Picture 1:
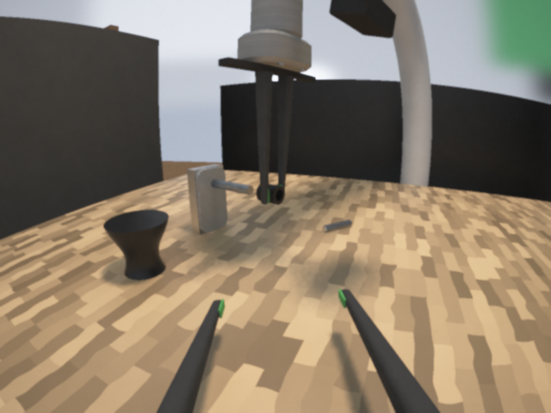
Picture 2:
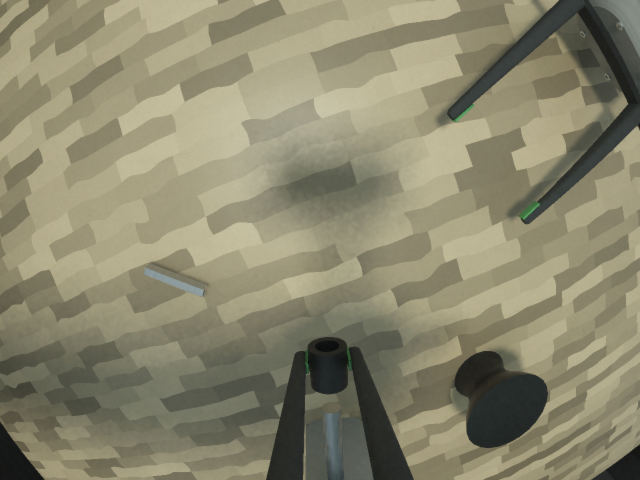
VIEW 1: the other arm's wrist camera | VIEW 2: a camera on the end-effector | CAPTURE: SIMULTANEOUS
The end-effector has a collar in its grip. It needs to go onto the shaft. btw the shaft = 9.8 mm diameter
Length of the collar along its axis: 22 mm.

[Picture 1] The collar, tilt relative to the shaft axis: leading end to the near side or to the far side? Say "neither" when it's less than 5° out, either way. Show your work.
If it were straight, the collar would be seen about 50° from end-on
It's seen about 50° from end-on
Its tail end leans 50 - 50 = 0°
Final answer: neither
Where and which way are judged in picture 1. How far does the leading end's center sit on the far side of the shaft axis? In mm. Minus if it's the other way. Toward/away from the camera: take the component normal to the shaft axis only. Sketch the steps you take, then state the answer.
Picture 1: leading end at (261, 191), shaft at (250, 190)
Picture 2: leading end at (329, 383), shaft at (331, 407)
Let g be the gap along the axis, d the offset away from picture 1's camera, and s the offset downward in picture 1
s ≈ -0.5 mm
In picture 1 it looks 11.7 mm out along the axis: 0.74 g + 0.67 d = 11.7
In picture 2 it looks 0.0 mm across the axis (right is positive): -0.95 d + 0.31 s = 0.0
Solving: g = 16.0 mm, d = -0.2 mm
Final answer: -0.2
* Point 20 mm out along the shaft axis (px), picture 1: (265, 193)
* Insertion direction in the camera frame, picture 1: [-0.79, -0.18, 0.59]
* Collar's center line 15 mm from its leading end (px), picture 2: (327, 358)
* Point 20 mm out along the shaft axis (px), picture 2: (329, 376)
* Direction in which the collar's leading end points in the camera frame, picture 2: [0.06, 0.98, 0.20]
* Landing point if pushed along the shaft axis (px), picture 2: (331, 408)
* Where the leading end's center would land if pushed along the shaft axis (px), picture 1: (250, 189)
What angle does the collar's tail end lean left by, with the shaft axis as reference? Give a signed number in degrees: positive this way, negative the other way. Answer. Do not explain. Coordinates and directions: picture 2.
0
